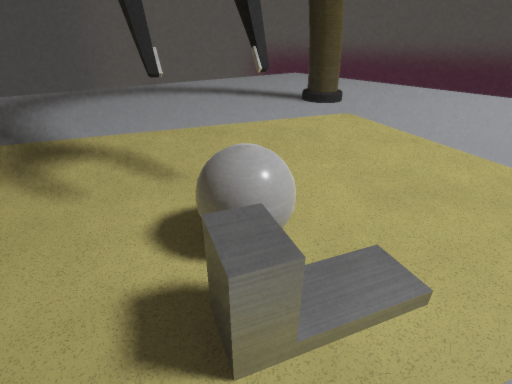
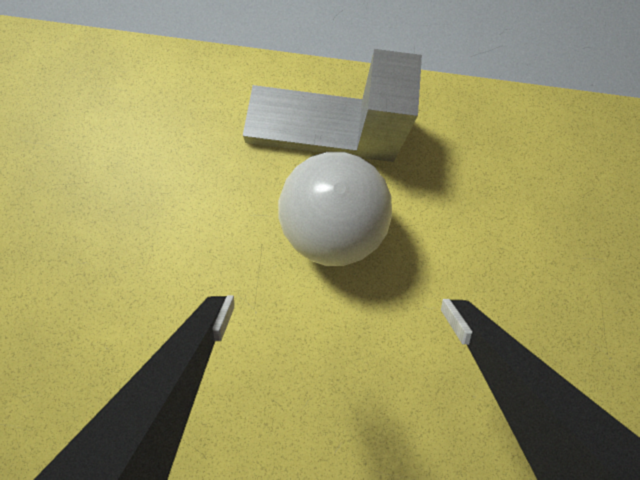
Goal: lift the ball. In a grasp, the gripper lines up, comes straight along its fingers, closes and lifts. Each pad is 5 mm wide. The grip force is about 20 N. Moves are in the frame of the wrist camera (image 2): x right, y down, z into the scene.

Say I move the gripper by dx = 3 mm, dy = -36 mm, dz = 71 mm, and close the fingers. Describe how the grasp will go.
It's held firmly, and lifts cleanly.

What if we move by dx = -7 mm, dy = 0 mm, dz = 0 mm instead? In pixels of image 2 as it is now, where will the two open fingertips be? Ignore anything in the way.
(215, 301) and (422, 304)
